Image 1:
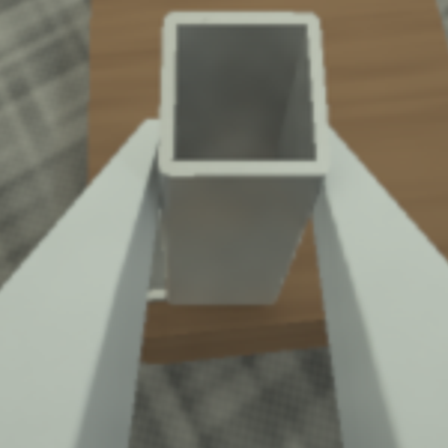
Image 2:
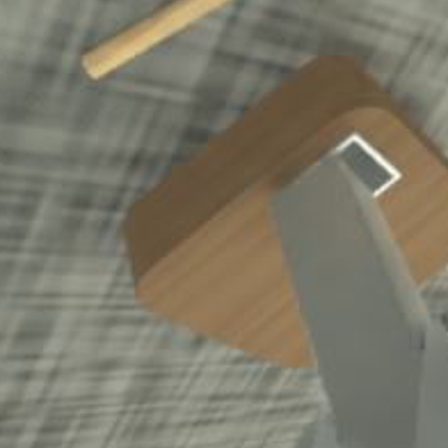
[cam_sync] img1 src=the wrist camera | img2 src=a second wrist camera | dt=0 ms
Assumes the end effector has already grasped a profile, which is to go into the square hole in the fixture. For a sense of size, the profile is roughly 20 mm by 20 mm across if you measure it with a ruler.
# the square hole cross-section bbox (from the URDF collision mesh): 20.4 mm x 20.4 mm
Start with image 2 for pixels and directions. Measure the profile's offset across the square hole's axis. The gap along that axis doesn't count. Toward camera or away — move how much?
2.7 mm away from the camera.

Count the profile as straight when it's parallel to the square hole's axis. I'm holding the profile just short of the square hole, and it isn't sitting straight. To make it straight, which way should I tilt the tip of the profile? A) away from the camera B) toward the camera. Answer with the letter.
B

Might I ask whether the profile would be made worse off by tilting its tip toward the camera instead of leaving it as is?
No

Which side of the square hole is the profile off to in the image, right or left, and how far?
Left, 6.1 mm

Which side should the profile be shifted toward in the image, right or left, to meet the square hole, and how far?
Right, 6.1 mm

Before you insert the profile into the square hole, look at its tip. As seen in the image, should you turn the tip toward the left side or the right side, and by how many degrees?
The left side, 4 degrees

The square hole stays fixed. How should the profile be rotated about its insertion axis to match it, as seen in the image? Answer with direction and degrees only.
counterclockwise 4 degrees
